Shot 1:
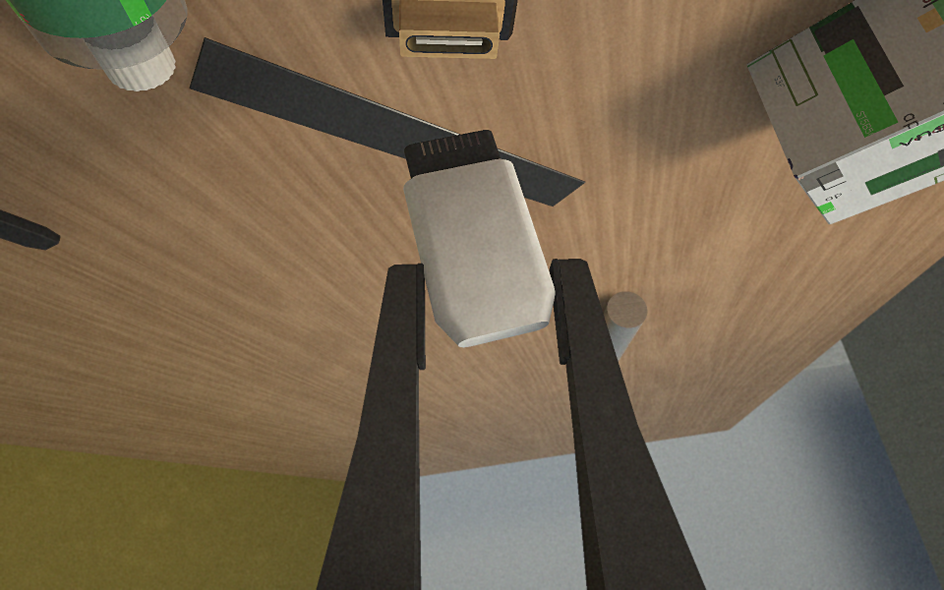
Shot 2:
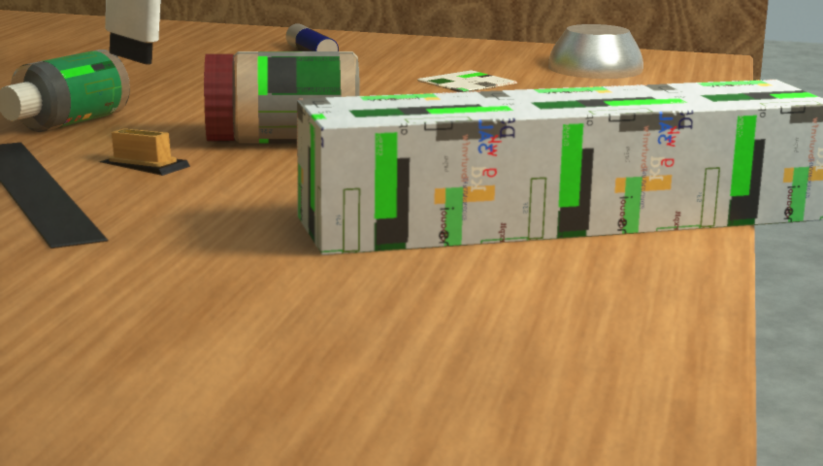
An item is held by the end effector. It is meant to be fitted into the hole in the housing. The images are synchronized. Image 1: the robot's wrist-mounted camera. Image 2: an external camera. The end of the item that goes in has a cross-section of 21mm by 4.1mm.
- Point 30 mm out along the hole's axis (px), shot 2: (132, 60)

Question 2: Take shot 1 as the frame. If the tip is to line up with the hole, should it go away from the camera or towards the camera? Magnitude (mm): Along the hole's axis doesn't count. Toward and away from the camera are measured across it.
Away, 0.1 mm

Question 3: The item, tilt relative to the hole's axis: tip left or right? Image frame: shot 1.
Left

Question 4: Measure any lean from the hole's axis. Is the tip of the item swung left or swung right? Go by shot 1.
It's swung left.
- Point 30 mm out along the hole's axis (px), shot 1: (452, 138)
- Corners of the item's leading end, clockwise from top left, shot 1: (403, 144), (491, 127), (490, 139), (405, 155)
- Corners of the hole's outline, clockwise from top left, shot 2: (117, 131), (124, 129), (162, 133), (155, 135)
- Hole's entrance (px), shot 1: (449, 44)

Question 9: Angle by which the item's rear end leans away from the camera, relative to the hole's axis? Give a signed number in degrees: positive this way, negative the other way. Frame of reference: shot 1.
1
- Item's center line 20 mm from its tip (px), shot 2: (132, 10)
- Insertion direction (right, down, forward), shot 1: [-0.04, -0.91, 0.40]
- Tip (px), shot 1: (448, 141)
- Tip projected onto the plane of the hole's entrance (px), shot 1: (445, 44)
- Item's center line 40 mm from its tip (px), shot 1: (492, 296)
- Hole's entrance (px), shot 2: (139, 132)

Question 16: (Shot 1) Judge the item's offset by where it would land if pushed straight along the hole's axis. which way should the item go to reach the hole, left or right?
right

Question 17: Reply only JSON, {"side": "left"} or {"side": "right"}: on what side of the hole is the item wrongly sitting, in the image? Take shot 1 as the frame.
{"side": "left"}
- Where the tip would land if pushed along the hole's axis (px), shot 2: (137, 132)

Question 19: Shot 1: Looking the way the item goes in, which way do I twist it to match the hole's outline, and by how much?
Clockwise, 3°

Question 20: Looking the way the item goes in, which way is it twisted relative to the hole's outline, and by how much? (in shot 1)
Counterclockwise, 3°
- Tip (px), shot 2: (130, 58)
